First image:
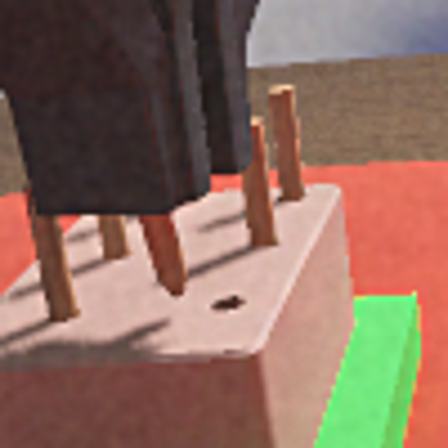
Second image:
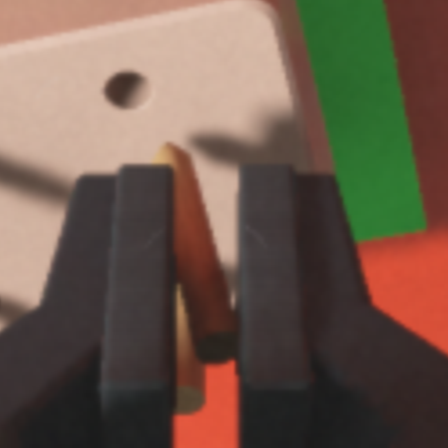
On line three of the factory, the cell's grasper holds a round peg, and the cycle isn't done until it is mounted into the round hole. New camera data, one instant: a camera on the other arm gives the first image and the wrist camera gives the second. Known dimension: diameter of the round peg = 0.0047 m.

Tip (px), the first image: (178, 294)
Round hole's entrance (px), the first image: (227, 303)
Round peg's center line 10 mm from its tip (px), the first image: (160, 235)
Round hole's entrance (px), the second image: (128, 91)
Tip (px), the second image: (167, 148)
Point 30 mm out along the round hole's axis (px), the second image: (114, 283)
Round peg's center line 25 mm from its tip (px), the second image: (209, 311)
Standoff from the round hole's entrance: 3.1 mm
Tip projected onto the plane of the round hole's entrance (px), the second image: (168, 130)
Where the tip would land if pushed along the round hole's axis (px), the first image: (181, 313)

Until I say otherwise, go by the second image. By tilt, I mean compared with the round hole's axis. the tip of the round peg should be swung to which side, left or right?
right

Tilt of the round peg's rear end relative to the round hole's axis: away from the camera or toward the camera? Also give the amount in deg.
0°

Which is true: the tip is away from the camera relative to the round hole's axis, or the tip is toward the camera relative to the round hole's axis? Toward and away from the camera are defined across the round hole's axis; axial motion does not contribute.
Away

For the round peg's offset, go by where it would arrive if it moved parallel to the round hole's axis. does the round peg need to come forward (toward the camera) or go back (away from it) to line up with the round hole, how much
forward, 5.2 mm

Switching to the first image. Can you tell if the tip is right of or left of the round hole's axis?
Left

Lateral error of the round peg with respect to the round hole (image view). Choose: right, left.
Left

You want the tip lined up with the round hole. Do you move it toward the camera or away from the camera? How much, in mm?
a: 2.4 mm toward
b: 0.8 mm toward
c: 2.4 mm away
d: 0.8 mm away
d

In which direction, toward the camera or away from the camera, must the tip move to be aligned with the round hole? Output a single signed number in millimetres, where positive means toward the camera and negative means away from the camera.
-0.8
